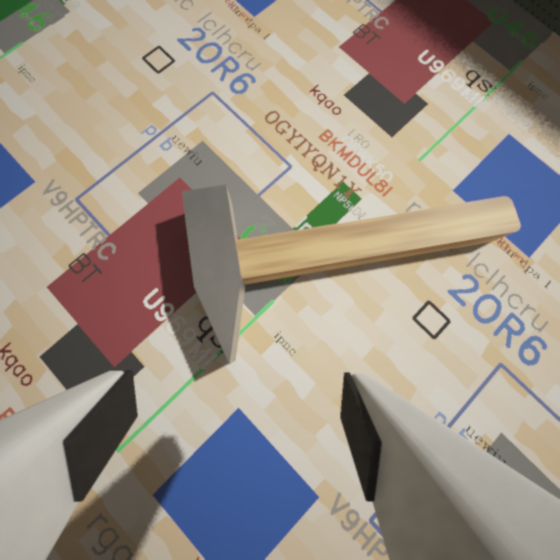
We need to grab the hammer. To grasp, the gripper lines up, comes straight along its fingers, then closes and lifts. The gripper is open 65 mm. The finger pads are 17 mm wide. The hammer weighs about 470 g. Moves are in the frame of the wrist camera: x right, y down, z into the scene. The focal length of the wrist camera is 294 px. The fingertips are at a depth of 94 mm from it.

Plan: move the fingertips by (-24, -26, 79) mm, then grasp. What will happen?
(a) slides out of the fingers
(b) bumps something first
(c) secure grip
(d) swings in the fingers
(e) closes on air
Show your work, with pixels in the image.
Open fingertips: (161, 296) and (272, 298)
Their height above the table: 14 mm
Way in: clear.
The fingers overlap it by 17 mm from their tips.
Width at the pads: 25 mm
Once gripped, the pads press on it about 10° from head-on.
Weight: about 470 g
Center of mass: (234, 257)
The pads can hold that.
Answer: c
